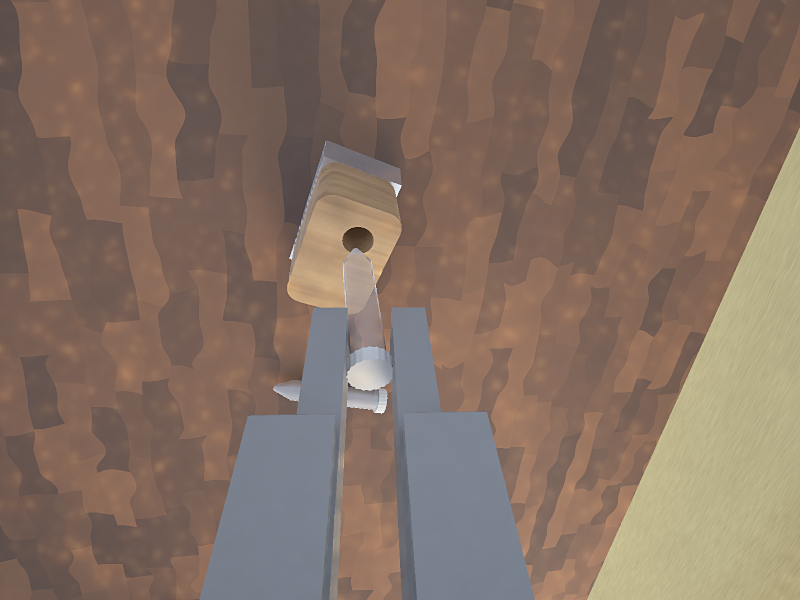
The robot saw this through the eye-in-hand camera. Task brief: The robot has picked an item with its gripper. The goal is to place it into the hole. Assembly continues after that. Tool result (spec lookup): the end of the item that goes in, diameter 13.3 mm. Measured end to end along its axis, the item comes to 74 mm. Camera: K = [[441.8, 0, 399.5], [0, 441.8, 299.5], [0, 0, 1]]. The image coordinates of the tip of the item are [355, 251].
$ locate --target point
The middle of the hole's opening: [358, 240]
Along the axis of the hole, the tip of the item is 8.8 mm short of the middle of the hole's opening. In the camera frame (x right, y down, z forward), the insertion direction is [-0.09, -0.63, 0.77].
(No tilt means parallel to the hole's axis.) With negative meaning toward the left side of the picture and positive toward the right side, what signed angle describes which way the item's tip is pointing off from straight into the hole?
-3°

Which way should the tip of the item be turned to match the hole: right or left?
Right

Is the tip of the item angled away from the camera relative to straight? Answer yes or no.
no

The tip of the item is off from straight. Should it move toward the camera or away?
away

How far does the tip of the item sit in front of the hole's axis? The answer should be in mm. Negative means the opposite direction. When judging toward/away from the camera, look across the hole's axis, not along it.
-0.1
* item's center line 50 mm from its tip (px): [364, 326]
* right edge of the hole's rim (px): [373, 240]
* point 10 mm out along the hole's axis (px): [358, 252]
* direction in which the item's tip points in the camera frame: [-0.14, -0.65, 0.74]
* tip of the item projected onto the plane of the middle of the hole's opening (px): [355, 241]
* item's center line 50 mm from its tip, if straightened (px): [357, 323]
